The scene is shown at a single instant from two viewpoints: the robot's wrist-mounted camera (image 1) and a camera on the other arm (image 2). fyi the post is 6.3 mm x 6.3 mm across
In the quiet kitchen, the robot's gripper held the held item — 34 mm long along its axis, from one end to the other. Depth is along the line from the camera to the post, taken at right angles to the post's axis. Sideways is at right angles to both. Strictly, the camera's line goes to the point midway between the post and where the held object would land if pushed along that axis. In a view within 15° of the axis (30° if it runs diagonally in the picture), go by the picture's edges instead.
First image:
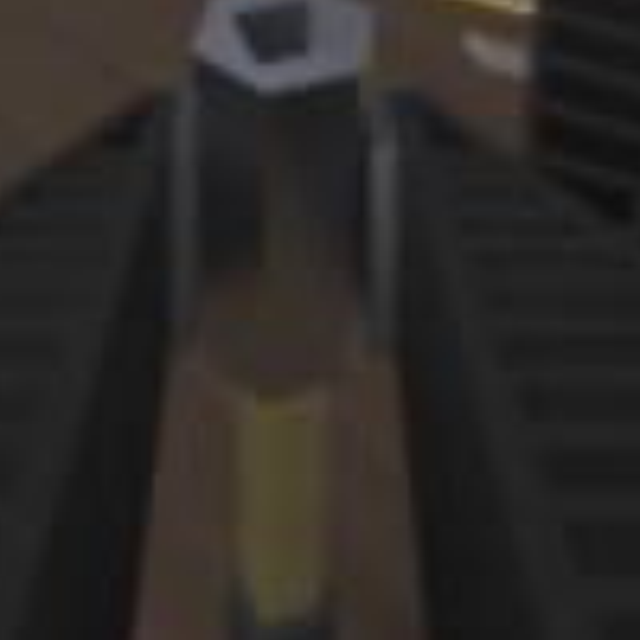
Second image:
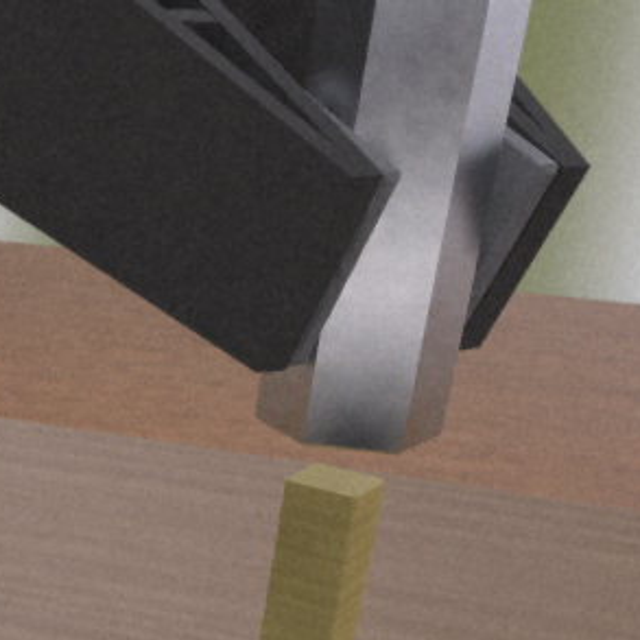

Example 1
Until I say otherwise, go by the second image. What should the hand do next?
Roll the held item 4° counterclockwise, as seen from its tail end. Then push it straight on.
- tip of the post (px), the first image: [282, 374]
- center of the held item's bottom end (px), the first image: [282, 338]
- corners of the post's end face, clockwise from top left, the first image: [236, 359], [300, 337], [329, 389], [263, 413]
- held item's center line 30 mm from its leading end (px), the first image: [284, 75]
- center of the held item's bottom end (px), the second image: [345, 428]
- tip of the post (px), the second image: [335, 479]
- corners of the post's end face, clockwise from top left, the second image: [283, 479], [315, 462], [387, 480], [356, 498]
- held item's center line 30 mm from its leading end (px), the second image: [415, 42]
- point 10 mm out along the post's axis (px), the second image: [356, 364]
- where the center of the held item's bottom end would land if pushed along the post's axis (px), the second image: [336, 480]
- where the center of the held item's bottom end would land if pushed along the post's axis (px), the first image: [282, 373]
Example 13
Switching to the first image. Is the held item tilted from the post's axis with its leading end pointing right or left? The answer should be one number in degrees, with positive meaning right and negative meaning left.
0
